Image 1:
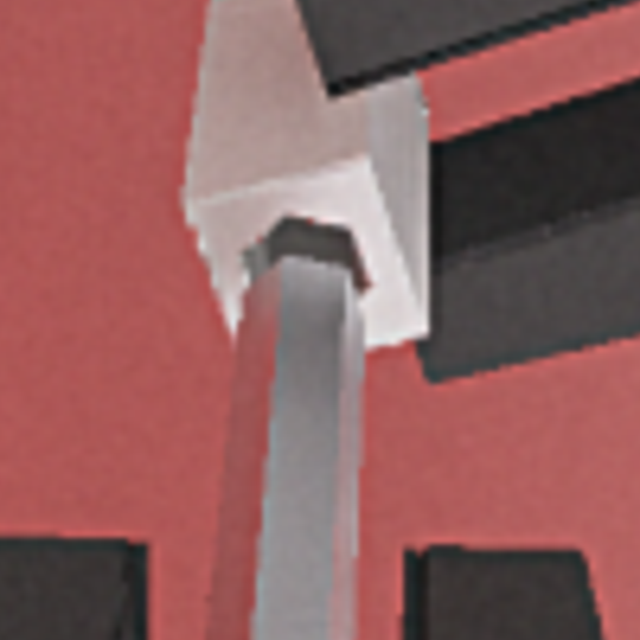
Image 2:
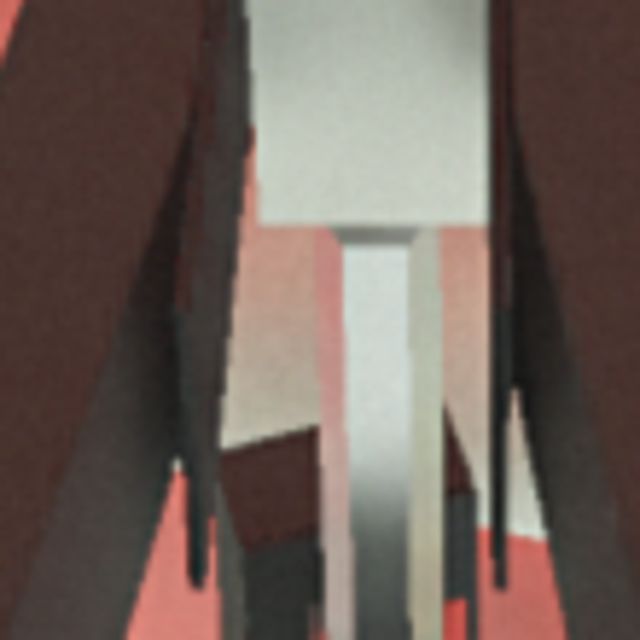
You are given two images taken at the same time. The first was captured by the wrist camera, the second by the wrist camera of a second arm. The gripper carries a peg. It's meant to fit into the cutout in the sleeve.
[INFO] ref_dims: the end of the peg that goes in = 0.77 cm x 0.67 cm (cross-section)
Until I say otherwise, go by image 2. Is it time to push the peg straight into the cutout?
Yes. It's lined up and straight, so slide it straight in.
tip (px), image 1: (303,308)
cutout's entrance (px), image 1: (305,272)
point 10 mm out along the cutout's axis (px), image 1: (300,355)
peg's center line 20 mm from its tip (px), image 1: (290,487)
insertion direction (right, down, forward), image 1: [0.01, -0.48, 0.88]
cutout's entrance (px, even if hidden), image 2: (375,153)
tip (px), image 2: (376,205)
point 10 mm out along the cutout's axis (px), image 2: (377,269)
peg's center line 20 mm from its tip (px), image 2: (380,425)
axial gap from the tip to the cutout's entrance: 4 mm
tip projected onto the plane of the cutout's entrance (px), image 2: (375,153)
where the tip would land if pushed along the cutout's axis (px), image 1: (305,272)
